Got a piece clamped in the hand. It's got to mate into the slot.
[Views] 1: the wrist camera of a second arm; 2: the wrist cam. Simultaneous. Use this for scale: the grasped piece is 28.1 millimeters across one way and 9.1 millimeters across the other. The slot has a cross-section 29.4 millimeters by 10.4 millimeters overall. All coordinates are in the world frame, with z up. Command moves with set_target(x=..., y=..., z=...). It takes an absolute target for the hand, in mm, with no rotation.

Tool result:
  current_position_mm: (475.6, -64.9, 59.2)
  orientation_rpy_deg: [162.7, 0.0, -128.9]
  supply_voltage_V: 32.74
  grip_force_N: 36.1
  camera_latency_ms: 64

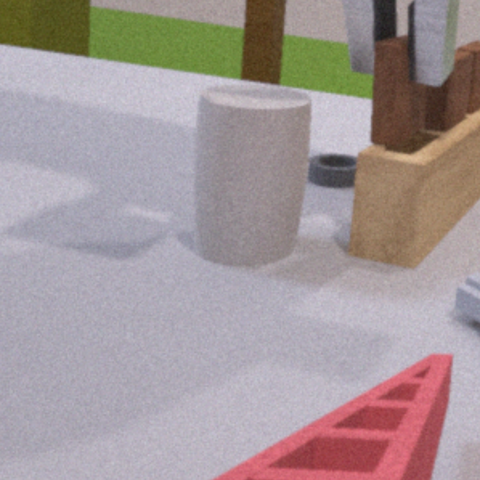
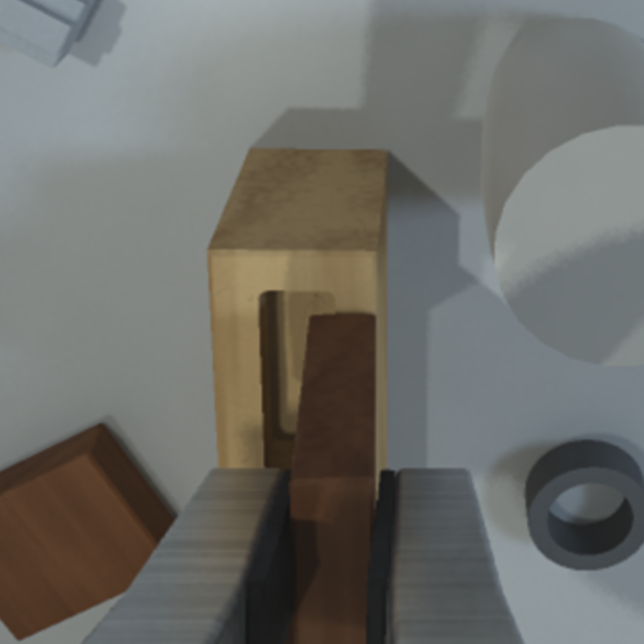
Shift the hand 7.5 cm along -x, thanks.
set_target(x=400.6, y=-64.9, z=59.2)
